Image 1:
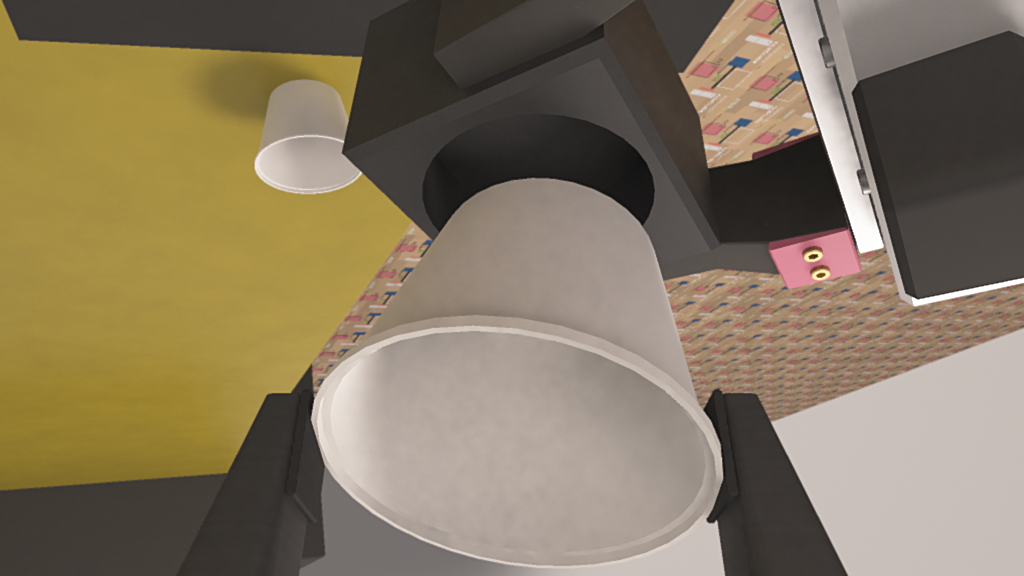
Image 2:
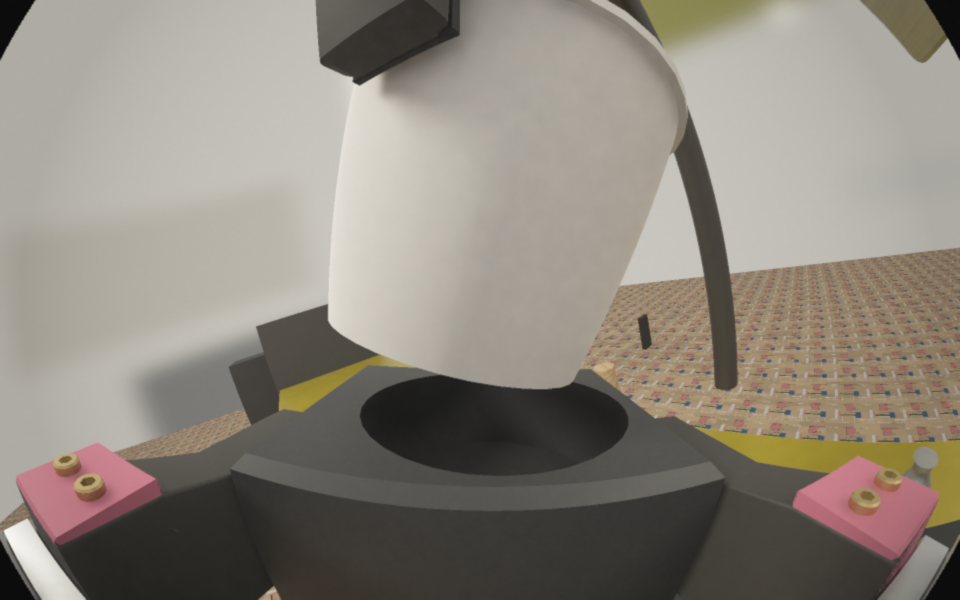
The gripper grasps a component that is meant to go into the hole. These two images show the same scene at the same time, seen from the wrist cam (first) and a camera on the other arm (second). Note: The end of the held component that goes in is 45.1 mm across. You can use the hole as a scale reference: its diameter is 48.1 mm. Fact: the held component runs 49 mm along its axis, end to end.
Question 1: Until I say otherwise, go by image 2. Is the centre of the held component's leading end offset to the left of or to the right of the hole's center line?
Left
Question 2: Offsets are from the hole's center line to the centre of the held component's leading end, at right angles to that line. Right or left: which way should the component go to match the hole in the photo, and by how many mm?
Right, 7.9 mm
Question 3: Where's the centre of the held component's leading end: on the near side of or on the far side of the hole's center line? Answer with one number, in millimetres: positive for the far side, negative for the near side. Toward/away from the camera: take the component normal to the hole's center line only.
+2.2
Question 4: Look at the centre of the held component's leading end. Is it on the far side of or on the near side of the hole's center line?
Far side
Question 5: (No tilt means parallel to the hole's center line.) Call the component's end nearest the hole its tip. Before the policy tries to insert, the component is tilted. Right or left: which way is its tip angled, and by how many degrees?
Left, 13 degrees
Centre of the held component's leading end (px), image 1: (546, 267)
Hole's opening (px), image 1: (537, 201)
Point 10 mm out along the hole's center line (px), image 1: (537, 239)
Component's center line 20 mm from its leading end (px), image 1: (534, 337)
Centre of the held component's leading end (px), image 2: (452, 342)
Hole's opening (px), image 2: (494, 405)
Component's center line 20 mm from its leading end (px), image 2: (479, 236)
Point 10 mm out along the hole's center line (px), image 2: (496, 352)
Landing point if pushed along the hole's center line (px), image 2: (452, 400)
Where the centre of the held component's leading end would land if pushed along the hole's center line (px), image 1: (546, 225)
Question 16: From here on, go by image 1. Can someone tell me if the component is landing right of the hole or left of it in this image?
It's landing right of it.
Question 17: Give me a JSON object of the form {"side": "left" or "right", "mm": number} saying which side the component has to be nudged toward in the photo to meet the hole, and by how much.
{"side": "left", "mm": 1.9}
